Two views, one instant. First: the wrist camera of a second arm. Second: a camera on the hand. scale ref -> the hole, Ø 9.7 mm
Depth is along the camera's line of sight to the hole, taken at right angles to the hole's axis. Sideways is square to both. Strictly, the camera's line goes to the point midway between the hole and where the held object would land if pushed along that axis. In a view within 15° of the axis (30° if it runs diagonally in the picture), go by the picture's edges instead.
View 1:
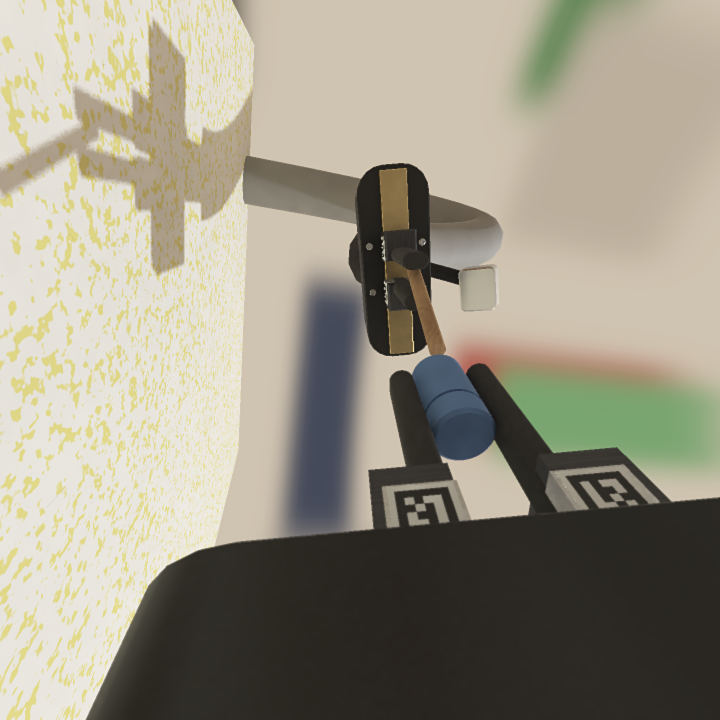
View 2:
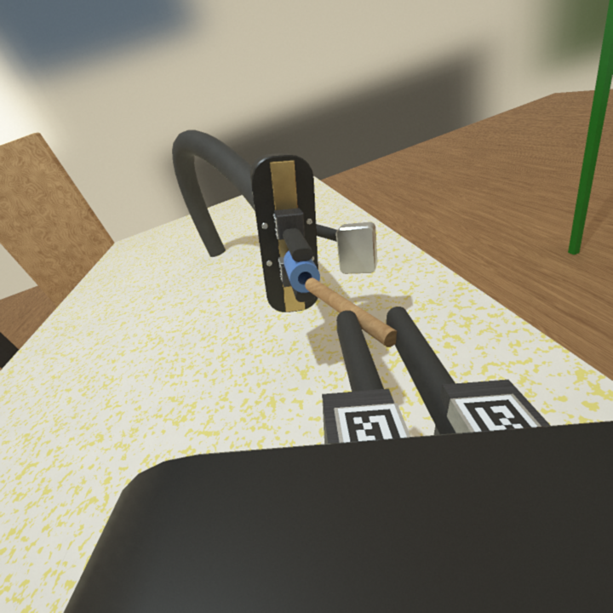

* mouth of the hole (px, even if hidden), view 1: [436, 377]
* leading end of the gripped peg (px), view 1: [437, 350]
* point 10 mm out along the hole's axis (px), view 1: [431, 365]
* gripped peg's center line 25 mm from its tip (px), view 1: [427, 316]
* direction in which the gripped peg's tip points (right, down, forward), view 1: [0.06, 0.69, -0.72]
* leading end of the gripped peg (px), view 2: [311, 284]
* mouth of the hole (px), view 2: [305, 278]
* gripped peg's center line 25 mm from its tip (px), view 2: [333, 299]
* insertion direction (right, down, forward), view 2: [-0.17, -0.44, 0.88]
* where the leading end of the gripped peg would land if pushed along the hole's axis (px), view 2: [304, 269]
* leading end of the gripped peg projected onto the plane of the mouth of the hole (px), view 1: [451, 376]
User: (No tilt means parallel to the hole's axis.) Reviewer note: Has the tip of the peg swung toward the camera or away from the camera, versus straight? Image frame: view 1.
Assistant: The tip has swung 16° away from the camera.
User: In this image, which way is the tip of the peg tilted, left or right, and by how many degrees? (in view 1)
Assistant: Left, 7 degrees
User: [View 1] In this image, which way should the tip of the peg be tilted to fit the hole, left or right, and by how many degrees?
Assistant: Right, 7 degrees
